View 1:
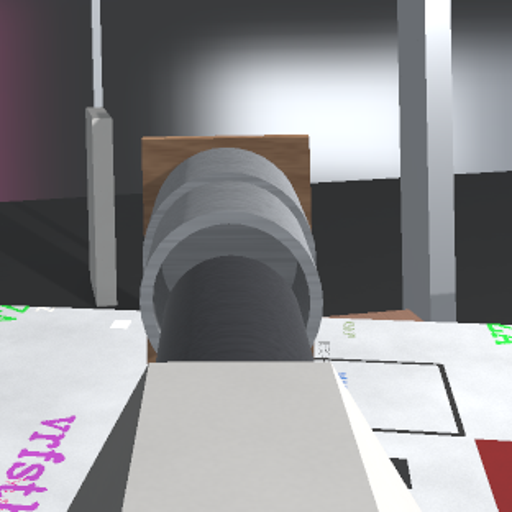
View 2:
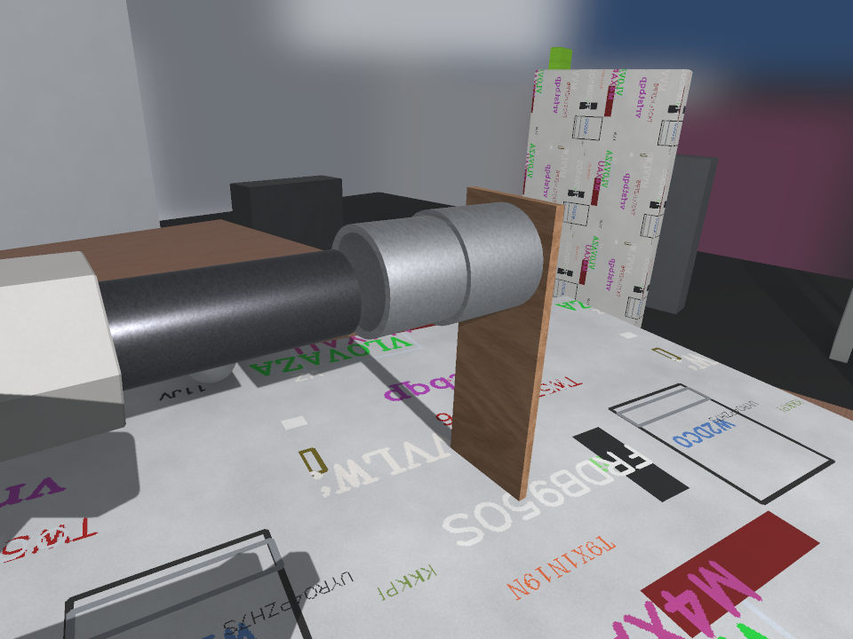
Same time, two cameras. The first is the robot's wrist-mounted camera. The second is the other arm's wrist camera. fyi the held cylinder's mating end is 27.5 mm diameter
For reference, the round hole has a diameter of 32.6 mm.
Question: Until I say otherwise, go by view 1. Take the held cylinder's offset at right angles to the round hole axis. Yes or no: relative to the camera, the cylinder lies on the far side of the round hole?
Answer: Yes

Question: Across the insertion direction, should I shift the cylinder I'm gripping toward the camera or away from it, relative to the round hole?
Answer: I should shift it toward the camera.

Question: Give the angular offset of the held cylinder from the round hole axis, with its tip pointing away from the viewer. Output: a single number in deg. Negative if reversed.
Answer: 0.2
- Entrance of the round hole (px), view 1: [230, 302]
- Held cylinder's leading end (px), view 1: [232, 324]
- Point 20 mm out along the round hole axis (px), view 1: [232, 339]
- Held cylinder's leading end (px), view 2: [338, 292]
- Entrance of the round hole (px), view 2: [357, 282]
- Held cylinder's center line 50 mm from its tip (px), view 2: [168, 325]
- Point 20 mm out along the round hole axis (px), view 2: [300, 293]
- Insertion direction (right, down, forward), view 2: [0.79, -0.20, 0.58]
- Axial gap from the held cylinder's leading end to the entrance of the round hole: 7 mm
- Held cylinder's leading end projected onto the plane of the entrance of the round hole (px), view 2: [358, 288]
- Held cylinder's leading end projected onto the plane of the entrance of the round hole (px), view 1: [231, 311]

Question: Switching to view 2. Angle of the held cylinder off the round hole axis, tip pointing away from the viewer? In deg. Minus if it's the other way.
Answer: 0.2
